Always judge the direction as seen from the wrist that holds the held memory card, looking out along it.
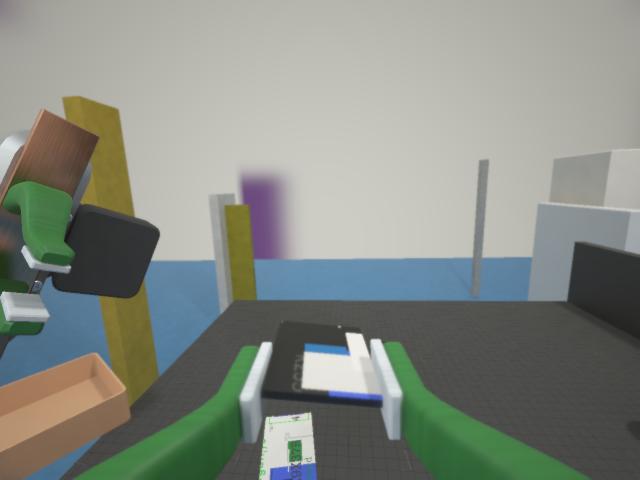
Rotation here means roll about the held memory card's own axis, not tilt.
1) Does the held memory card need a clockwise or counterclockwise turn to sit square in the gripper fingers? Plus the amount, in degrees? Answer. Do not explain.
8° counterclockwise

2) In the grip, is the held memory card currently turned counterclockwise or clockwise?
Clockwise
